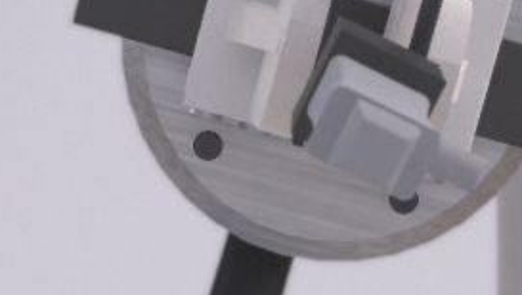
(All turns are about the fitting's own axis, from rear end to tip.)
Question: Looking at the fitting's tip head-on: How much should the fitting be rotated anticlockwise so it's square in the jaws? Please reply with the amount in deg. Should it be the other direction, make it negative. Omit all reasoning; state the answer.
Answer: 11

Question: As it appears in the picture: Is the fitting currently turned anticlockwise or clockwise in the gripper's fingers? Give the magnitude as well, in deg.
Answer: 11° clockwise

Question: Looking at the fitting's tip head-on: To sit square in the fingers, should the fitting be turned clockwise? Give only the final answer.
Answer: No
